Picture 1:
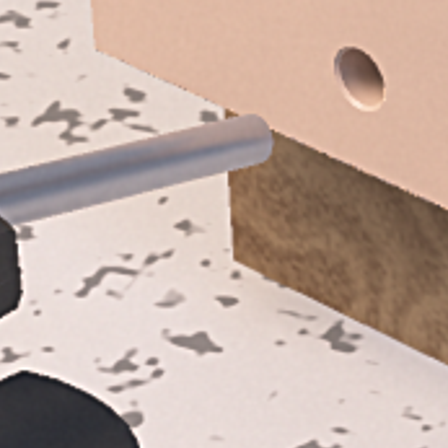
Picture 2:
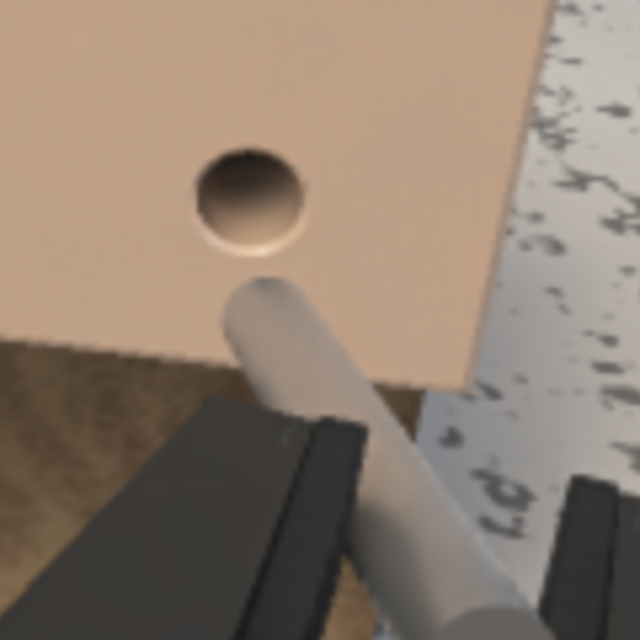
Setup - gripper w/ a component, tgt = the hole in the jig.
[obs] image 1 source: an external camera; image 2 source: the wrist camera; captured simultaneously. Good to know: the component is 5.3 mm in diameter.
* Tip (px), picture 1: (253, 138)
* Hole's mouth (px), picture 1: (359, 79)
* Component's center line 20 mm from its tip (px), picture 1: (119, 171)
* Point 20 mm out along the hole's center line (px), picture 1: (227, 152)
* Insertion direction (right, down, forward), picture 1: [0.66, -0.38, 0.65]
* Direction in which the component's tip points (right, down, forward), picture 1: [0.61, -0.15, 0.77]
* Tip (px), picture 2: (268, 321)
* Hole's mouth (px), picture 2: (250, 202)
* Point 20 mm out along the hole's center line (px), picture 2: (272, 351)
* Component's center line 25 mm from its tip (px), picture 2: (338, 432)
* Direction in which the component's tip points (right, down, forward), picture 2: [-0.33, -0.31, 0.89]
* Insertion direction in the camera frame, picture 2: [-0.24, -0.55, 0.80]
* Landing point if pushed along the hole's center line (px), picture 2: (250, 203)
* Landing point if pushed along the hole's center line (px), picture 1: (359, 79)

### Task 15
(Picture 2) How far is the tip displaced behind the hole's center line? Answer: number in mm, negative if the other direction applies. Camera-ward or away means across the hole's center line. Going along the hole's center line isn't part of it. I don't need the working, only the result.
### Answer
+0.1

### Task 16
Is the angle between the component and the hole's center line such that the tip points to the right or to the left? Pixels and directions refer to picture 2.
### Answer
Left

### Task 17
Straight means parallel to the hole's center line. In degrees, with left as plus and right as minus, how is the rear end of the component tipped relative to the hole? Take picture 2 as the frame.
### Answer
-6°

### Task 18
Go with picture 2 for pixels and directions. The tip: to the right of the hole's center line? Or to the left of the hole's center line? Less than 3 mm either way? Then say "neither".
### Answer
neither

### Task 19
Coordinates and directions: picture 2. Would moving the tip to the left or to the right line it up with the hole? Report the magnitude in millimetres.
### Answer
0.0 mm

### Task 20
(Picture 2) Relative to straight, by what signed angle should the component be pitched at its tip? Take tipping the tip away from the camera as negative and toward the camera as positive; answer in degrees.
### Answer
+14°
